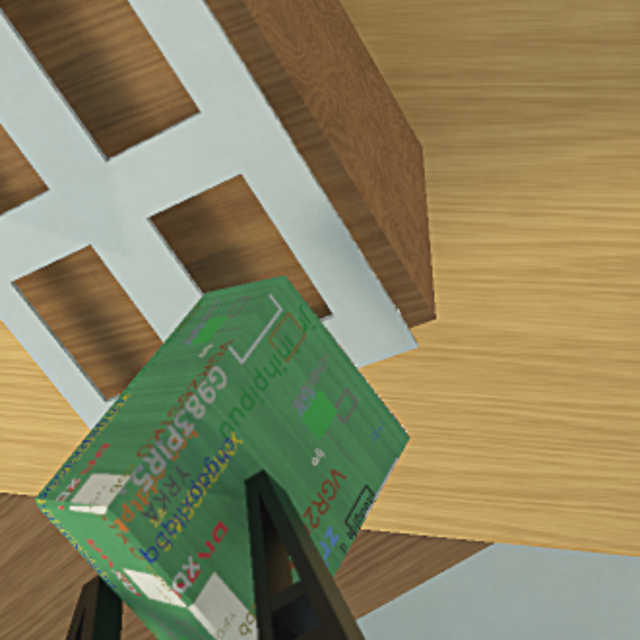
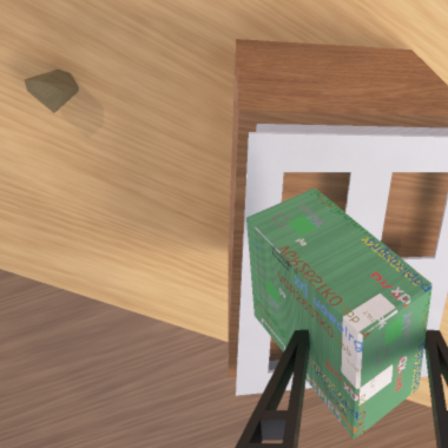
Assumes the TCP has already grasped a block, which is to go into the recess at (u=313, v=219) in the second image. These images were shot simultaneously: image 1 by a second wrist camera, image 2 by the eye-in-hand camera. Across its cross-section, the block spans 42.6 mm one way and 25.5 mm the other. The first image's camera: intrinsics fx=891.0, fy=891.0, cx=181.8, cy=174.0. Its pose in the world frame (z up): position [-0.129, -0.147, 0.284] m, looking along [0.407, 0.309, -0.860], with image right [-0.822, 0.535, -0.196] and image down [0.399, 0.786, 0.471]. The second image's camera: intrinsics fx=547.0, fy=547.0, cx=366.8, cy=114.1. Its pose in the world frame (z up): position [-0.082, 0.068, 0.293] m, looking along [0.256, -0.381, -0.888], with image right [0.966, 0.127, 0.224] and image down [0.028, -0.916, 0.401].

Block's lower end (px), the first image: x=306, y=360
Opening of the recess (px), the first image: x=241, y=268
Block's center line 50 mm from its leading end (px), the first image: x=164, y=567
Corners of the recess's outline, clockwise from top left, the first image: x=145, y=218, x=241, y=173, x=335, y=317, x=240, y=352
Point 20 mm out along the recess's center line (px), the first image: x=228, y=319
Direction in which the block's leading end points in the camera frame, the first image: [0.57, -0.59, 0.58]
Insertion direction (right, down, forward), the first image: [0.20, -0.47, 0.86]
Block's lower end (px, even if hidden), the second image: x=282, y=251
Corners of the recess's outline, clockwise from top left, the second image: x=283, y=172, x=351, y=172, x=339, y=262, x=276, y=265
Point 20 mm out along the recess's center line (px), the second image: x=320, y=250
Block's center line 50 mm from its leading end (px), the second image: x=380, y=350
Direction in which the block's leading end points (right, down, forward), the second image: [-0.64, -0.39, 0.66]
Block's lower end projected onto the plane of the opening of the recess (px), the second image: x=275, y=201
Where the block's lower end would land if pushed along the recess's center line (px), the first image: x=316, y=273

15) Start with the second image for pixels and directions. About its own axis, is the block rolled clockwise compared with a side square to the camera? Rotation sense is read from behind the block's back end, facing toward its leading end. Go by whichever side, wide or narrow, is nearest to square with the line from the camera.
Yes

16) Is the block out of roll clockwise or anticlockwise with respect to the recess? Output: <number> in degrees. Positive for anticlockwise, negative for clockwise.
7.2

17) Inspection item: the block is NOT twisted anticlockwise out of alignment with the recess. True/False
False

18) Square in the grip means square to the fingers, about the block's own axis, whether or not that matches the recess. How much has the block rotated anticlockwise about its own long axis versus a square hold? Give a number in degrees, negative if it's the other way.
-3.0

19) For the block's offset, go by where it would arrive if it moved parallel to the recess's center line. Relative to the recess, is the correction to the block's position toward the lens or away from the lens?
Away from the lens

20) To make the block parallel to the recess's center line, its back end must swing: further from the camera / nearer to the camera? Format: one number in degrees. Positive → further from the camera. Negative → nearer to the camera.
-8.1

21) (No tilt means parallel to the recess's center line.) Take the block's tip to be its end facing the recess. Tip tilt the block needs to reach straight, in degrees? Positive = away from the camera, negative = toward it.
+8.1°

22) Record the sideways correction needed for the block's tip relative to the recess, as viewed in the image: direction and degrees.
Right, 26.5°

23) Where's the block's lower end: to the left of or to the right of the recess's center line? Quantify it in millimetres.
Left, 12.9 mm

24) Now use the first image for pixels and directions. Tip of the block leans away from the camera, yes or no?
No

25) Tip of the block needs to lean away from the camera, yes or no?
Yes

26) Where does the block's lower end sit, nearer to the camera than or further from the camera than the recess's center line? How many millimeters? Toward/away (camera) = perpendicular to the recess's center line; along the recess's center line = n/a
Nearer, 2.6 mm
